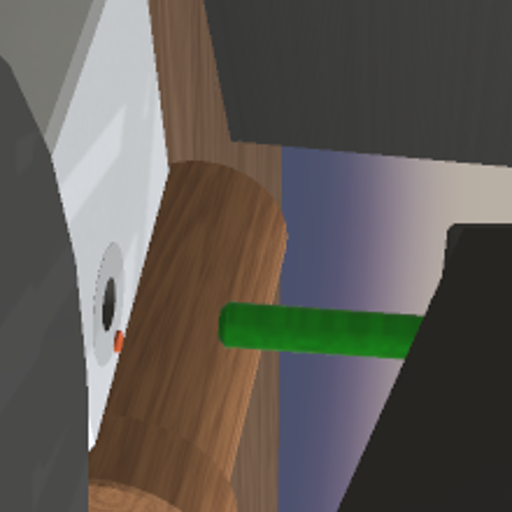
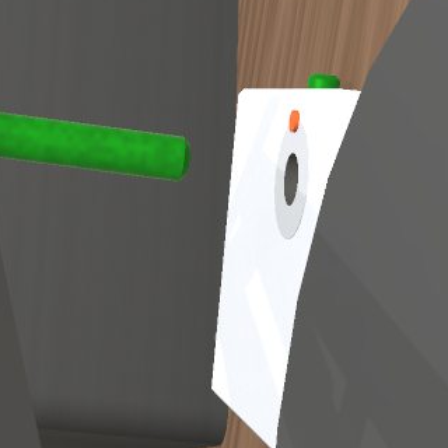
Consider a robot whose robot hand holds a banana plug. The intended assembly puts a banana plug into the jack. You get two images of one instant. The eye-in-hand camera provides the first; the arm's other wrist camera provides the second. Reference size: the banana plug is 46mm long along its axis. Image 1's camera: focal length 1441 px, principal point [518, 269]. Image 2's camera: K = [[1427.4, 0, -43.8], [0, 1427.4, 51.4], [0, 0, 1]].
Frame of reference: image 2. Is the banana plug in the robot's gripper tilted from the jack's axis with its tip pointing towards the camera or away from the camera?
towards
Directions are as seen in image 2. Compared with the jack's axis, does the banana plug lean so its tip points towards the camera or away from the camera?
towards
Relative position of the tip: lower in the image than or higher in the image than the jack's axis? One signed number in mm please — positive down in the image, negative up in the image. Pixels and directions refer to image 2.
-1
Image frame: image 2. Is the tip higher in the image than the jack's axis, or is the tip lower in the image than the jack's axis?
higher
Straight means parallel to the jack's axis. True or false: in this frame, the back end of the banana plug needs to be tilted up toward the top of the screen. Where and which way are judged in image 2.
False
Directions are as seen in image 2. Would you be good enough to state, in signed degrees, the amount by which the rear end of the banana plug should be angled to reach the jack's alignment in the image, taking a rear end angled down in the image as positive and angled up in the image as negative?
+2°
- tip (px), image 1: [220, 323]
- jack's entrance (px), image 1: [108, 304]
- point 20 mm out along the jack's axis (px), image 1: [342, 324]
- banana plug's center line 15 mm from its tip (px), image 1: [393, 336]
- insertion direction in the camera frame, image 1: [-0.99, -0.09, -0.05]
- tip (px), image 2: [187, 160]
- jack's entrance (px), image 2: [291, 179]
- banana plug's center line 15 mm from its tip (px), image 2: [19, 137]
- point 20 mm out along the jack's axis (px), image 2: [68, 158]
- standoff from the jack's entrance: 10 mm
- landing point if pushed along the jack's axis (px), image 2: [293, 170]
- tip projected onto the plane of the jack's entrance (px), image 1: [108, 314]
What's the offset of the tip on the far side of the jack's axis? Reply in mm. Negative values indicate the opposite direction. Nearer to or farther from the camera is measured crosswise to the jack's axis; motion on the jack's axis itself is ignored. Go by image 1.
0
